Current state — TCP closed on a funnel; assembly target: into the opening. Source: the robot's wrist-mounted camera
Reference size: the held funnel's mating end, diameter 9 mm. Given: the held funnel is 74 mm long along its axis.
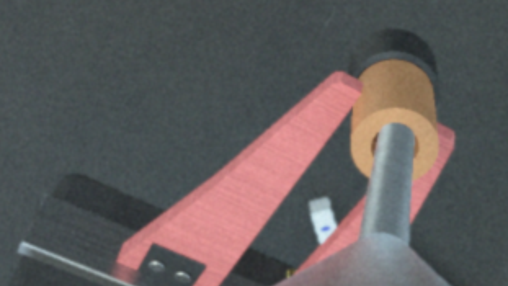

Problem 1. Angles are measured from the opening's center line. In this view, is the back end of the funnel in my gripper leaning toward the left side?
Yes
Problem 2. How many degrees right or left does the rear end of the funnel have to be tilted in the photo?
6° right.
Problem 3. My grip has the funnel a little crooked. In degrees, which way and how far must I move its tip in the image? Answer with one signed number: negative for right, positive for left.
6°
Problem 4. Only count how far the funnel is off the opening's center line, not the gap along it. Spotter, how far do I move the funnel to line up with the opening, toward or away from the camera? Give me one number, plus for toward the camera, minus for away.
-9.3 mm
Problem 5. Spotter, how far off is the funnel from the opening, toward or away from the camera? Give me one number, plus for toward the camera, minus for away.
+9.3 mm
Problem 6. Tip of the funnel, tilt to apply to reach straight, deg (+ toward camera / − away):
-8°
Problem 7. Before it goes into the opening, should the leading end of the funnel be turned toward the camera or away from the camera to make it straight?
away
